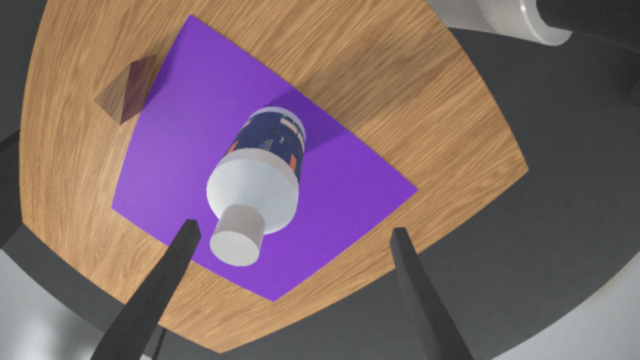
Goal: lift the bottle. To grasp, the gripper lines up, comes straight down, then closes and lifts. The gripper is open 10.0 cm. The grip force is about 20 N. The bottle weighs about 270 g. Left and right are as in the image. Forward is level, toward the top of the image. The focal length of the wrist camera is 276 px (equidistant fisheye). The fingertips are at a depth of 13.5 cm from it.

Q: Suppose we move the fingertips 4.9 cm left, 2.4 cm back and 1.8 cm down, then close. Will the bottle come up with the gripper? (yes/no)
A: no

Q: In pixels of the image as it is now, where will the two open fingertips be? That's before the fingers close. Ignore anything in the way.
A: (156, 232) and (300, 244)
